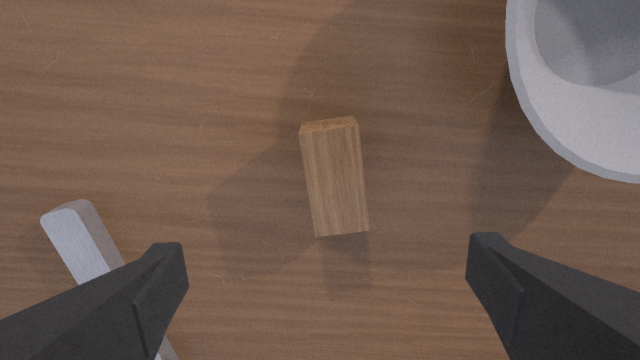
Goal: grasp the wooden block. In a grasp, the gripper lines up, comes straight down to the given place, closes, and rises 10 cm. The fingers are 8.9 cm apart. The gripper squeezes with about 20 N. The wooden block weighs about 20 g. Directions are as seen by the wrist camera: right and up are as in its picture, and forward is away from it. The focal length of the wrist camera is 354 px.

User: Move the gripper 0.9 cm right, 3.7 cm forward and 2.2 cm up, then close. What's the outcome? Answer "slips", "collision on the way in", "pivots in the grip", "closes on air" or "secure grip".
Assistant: closes on air
